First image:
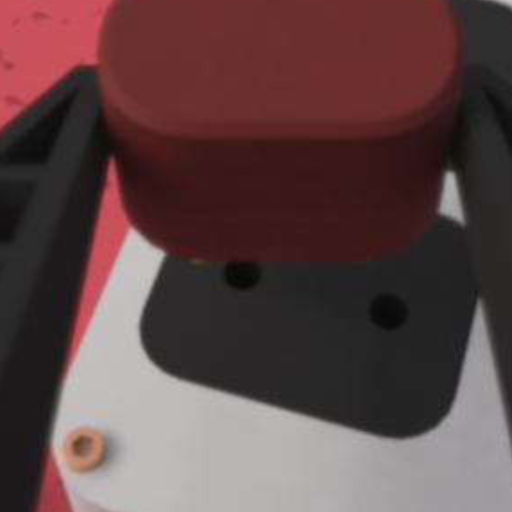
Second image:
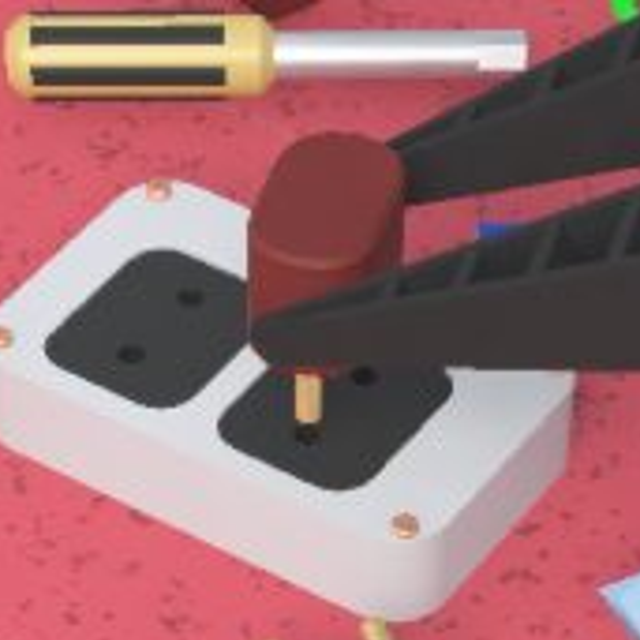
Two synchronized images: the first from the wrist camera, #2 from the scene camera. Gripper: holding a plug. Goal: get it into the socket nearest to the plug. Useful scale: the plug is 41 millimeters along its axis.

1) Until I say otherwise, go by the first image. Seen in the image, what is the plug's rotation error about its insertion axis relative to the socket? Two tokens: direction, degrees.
anticlockwise 16.7
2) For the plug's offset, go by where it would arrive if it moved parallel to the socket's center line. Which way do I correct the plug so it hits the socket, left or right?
right
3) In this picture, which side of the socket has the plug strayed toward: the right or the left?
It has strayed toward the left.
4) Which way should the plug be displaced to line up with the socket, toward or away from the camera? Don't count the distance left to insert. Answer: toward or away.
toward
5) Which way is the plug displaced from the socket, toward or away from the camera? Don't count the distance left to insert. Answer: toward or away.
away
